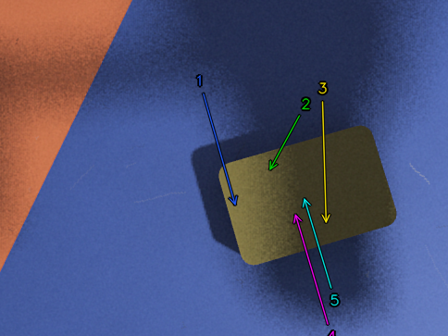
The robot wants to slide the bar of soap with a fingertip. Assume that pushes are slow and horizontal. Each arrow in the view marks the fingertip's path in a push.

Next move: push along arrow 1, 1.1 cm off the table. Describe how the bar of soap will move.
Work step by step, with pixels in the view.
The push goes from (203, 93) to (235, 204).
In the view, it goes mostly down.
The center of mass is at (305, 194).
The push's line passes left of the center of mass.
Pushing down, left of the center of mass, turns it counterclockwise.
Answer: It slides, and turns counterclockwise by about 30° (seen from above).
